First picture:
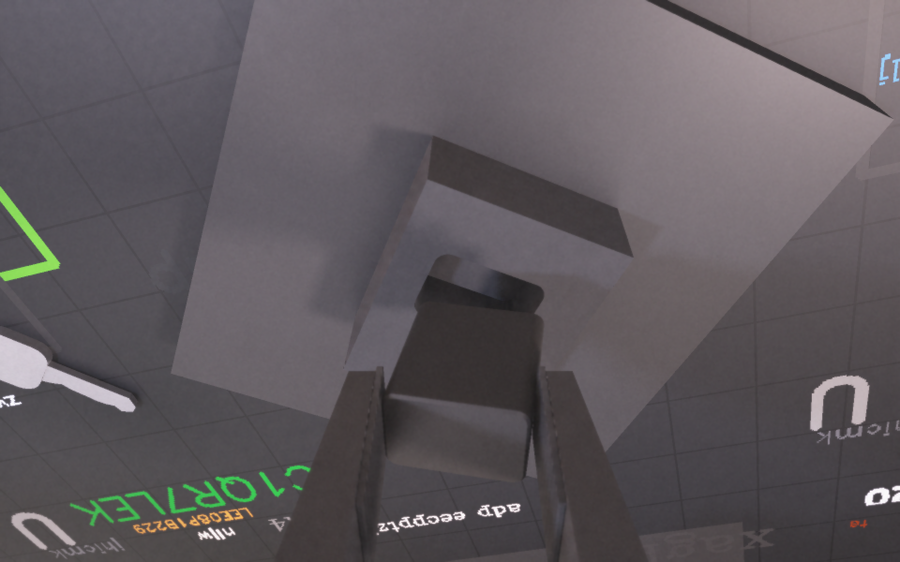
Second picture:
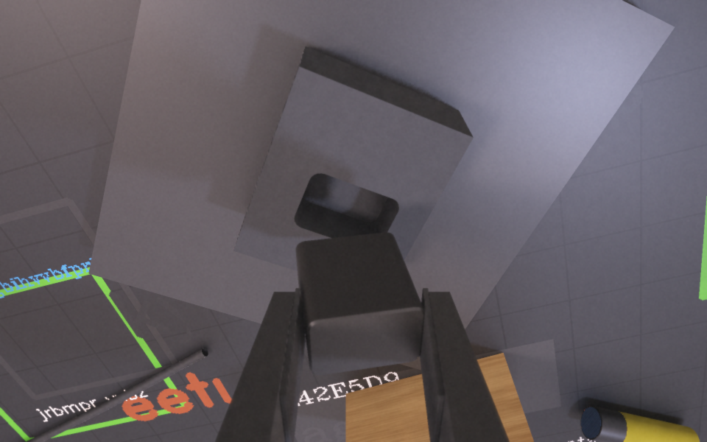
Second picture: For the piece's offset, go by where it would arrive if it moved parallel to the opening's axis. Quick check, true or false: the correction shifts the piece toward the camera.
True

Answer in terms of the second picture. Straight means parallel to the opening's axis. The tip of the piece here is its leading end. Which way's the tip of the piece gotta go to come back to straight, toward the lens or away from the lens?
Away

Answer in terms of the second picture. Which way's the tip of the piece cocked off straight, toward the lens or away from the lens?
Toward

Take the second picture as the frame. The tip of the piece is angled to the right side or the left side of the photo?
It is angled to the left side.

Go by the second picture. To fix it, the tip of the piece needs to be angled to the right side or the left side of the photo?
It needs to be angled to the right side.

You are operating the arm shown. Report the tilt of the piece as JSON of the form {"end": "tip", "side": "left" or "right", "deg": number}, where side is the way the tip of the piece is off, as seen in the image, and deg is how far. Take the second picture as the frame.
{"end": "tip", "side": "left", "deg": 10}

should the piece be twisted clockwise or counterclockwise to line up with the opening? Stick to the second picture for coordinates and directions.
clockwise

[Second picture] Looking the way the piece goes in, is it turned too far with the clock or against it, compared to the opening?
Against it
